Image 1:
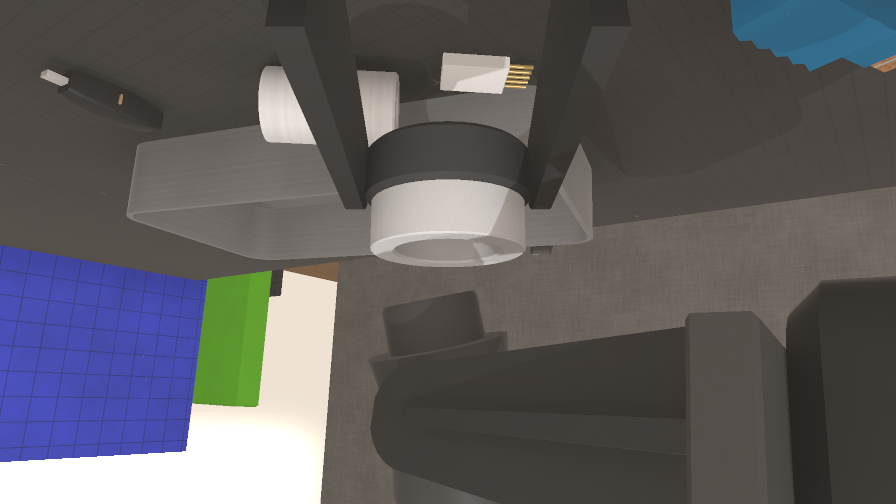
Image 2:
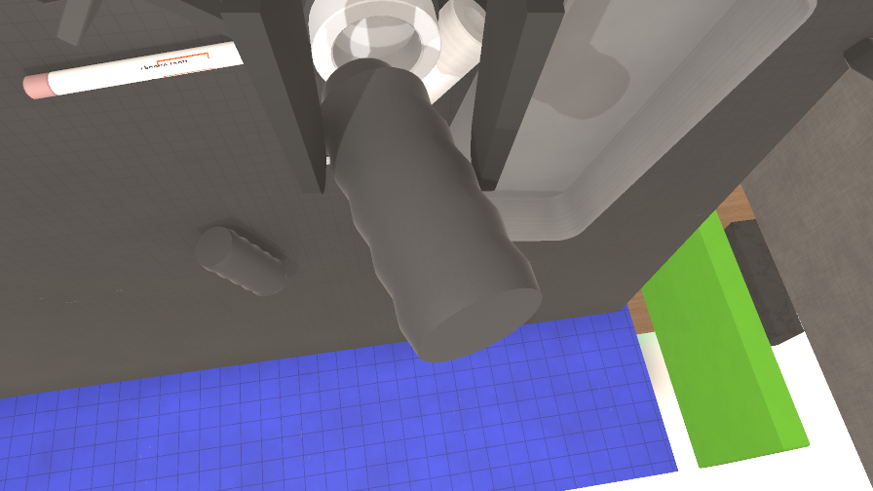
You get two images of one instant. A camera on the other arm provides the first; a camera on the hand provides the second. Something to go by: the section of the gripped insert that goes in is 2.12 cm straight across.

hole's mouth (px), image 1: [447, 252]
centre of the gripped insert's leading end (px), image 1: [428, 298]
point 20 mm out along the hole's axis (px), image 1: [447, 340]
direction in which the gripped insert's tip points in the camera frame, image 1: [-0.19, -0.98, 0.07]
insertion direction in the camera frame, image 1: [0.00, -0.97, 0.22]
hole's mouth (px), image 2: [378, 53]
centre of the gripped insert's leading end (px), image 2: [359, 89]
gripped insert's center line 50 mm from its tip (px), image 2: [435, 238]
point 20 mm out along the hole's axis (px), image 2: [388, 110]
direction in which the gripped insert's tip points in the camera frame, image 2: [-0.40, -0.79, 0.47]
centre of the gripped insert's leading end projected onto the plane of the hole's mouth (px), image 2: [354, 57]
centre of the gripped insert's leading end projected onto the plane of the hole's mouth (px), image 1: [428, 247]
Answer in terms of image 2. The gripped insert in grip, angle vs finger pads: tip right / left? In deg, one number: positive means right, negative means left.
-21
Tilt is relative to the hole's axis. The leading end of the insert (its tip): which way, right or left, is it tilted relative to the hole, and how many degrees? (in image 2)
Left, 14°
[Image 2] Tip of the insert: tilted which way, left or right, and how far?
14° to the left
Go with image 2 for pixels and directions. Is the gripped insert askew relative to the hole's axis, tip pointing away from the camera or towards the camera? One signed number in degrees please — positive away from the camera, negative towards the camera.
3
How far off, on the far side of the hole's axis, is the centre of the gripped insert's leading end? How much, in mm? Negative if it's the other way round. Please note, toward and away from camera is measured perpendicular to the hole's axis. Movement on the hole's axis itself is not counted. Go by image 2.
0
